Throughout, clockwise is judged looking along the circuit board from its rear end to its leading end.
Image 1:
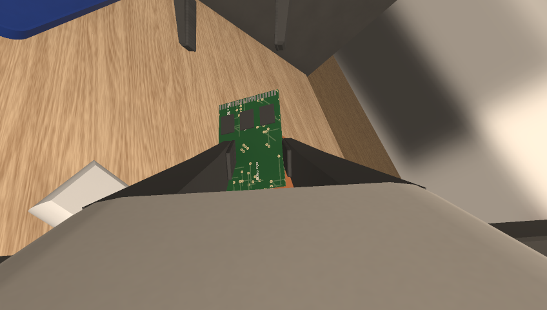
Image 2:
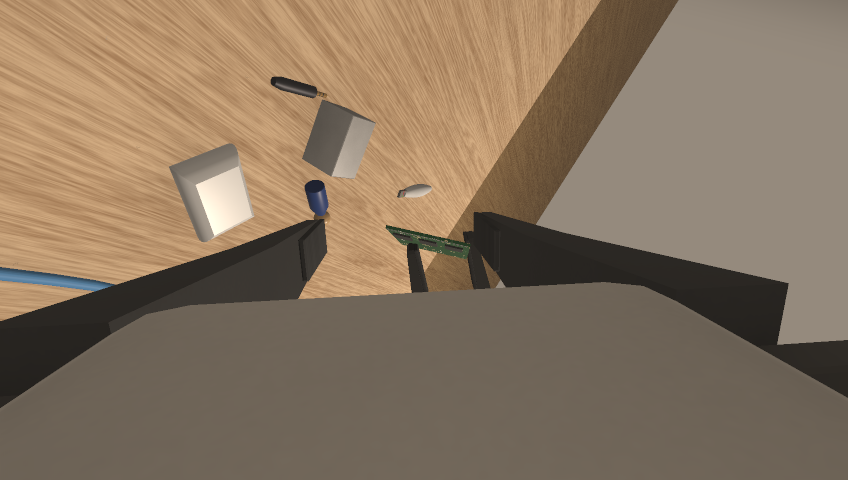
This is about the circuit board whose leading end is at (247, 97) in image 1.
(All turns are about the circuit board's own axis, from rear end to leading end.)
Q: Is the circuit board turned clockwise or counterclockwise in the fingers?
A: Counterclockwise
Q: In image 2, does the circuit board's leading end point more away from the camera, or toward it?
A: Toward
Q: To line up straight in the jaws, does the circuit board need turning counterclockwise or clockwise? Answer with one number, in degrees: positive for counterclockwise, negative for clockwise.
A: -24.2
